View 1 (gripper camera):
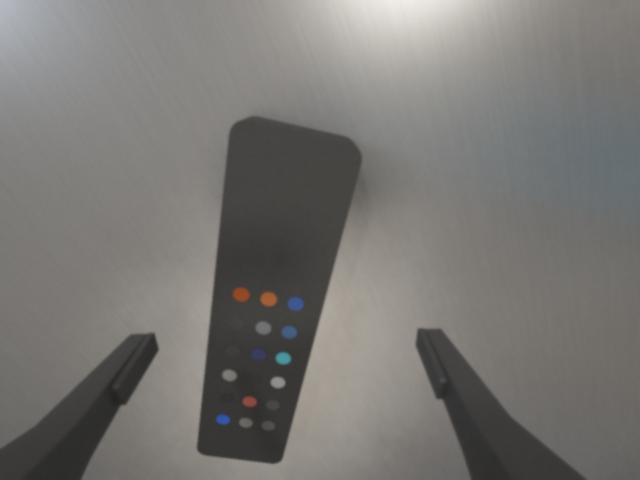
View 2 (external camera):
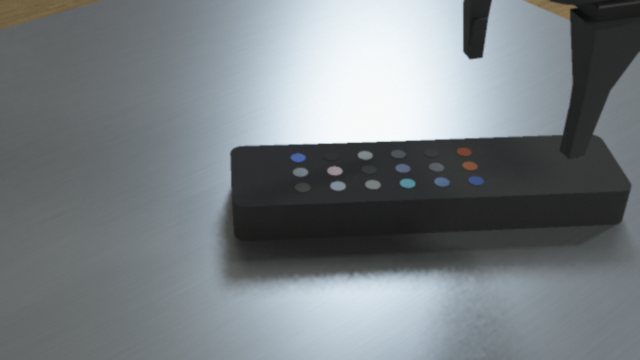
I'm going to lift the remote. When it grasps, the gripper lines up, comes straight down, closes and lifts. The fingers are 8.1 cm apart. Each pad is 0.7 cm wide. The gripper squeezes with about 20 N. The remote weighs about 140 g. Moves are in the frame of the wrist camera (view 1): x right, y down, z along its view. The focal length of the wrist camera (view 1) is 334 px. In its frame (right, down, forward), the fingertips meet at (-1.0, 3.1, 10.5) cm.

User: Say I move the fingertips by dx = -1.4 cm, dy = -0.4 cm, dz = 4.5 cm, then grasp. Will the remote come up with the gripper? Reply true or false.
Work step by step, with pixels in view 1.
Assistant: Open fingertips: (176, 301) and (356, 298)
Their height above the table: 1.6 cm
Way in: clear.
The fingers overlap it by 0.4 cm from their tips.
Width at the pads: 5.0 cm
Once gripped, the pads press on it about 10° from head-on.
Weight: about 140 g
Center of mass: (265, 321), 1.8 cm horizontally from the middle of where it's gripped
The pads can hold that.
Answer: true

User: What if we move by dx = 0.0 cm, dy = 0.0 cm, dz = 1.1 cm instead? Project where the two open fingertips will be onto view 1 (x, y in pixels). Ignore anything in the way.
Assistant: (173, 330) and (406, 326)

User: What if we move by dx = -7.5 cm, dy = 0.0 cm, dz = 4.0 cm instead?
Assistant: (29, 312) and (216, 309)
